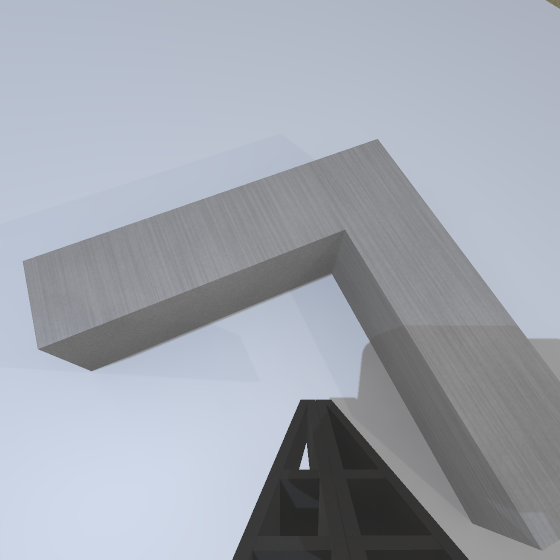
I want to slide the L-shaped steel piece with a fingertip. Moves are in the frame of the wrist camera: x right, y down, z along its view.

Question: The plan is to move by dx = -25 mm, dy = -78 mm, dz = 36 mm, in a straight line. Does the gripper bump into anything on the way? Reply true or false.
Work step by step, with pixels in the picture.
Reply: Path of the gripper's tip: (315, 418) to (234, 160)
Height above the table: 20 mm to 20 mm
After 39 mm, a finger hits the L-shaped steel piece at (261, 269).
Answer: true

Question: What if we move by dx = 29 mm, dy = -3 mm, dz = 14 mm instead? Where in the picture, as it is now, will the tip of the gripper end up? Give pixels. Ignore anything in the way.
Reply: (410, 389)

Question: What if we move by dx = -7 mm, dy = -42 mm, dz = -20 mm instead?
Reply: (288, 248)
